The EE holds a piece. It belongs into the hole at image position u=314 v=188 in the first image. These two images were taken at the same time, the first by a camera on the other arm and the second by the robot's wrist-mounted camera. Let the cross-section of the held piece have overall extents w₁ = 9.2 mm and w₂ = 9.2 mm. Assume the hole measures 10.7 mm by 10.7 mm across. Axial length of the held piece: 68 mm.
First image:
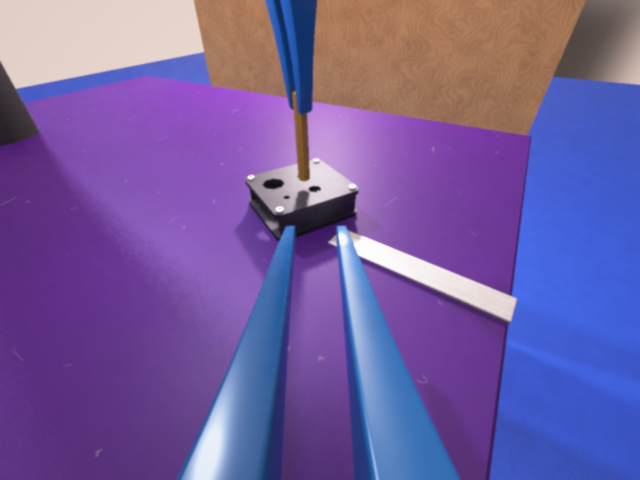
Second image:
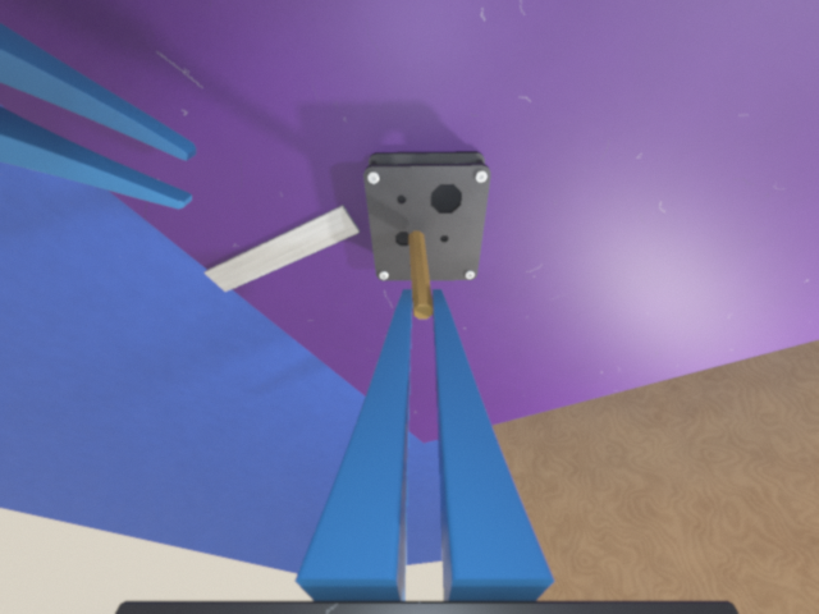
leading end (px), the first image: (304, 179)
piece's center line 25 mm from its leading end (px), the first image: (302, 150)
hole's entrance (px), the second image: (403, 239)
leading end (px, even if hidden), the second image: (416, 237)
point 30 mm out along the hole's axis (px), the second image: (401, 266)
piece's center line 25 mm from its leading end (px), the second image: (418, 260)
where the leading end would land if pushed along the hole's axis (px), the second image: (416, 231)
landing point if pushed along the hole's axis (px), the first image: (304, 186)
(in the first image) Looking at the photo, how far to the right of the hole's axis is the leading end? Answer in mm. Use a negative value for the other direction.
-8.6
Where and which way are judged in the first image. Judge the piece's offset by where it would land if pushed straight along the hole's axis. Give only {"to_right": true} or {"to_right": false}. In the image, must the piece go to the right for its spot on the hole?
{"to_right": true}
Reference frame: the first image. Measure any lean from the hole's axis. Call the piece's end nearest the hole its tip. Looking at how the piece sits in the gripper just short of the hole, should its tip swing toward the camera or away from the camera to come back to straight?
Its tip should swing 3° away from the camera.
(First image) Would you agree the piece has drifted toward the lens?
No
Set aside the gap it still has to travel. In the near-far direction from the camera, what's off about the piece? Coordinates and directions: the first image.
It's too far from the camera.
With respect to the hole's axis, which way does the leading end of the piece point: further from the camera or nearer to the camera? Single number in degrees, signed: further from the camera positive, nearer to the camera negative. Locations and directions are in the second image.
0
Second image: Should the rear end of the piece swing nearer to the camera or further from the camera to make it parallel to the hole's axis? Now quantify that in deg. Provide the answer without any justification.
0°
